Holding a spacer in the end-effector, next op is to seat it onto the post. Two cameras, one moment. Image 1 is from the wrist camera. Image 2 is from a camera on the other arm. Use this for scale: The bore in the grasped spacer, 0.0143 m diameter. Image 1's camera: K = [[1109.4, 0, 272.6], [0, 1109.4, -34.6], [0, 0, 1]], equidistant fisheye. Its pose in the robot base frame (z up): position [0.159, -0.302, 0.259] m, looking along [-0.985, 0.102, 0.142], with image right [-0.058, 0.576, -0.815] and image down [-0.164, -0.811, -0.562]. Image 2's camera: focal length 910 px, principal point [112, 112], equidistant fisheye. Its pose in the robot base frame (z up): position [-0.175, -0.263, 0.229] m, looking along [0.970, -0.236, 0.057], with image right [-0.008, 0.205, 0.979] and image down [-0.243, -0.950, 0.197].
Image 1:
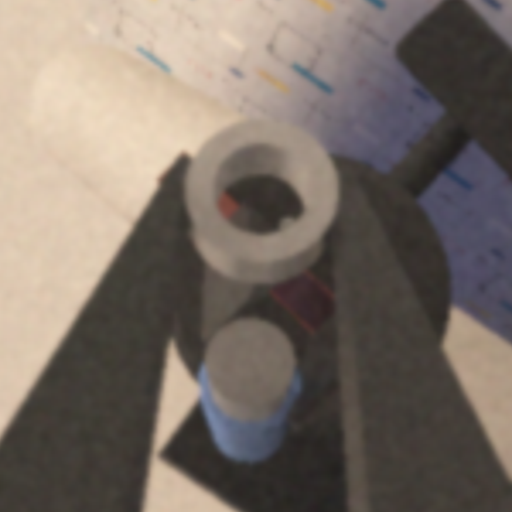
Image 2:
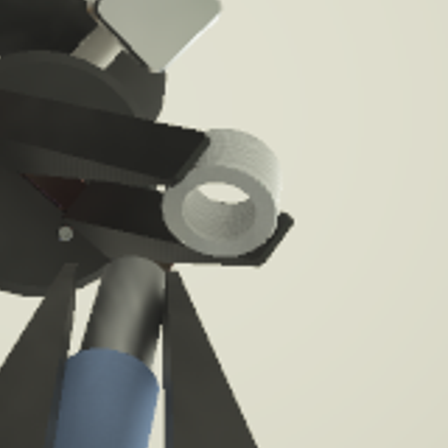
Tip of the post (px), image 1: [249, 362]
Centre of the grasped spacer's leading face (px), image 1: [260, 215]
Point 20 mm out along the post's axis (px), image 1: [249, 340]
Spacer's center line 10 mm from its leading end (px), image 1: [261, 194]
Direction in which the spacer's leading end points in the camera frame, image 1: [-0.02, 0.53, 0.85]
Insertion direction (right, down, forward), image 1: [-0.02, 0.48, 0.87]
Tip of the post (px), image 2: [135, 282]
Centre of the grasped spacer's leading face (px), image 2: [218, 213]
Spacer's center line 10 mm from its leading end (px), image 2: [225, 182]
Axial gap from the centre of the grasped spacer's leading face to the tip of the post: 3.5 mm
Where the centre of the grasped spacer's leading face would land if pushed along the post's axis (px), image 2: [217, 224]
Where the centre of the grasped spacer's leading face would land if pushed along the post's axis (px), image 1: [260, 221]
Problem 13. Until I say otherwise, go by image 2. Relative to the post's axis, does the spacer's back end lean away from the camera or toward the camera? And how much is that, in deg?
Toward, 2 deg
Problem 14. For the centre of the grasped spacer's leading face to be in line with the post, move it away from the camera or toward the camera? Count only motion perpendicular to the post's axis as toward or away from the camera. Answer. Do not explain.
Away
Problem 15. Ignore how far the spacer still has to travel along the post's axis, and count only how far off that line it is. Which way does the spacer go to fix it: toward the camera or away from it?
Away from the camera, 18.5 mm.
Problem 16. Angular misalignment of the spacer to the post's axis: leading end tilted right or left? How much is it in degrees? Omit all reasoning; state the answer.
Left, 2 deg
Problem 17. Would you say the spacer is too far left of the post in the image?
No
